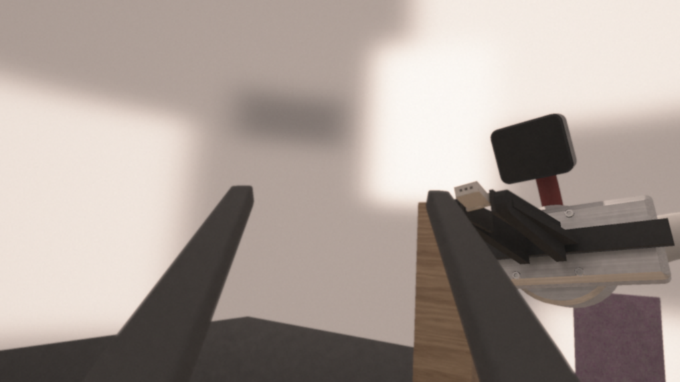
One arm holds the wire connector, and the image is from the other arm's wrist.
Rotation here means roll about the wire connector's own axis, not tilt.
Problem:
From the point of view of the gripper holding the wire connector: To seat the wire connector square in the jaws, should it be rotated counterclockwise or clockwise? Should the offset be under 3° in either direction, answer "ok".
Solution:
Counterclockwise

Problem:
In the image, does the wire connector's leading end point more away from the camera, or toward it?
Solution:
Toward

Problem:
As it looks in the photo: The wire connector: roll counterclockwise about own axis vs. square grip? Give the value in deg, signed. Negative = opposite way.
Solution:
7
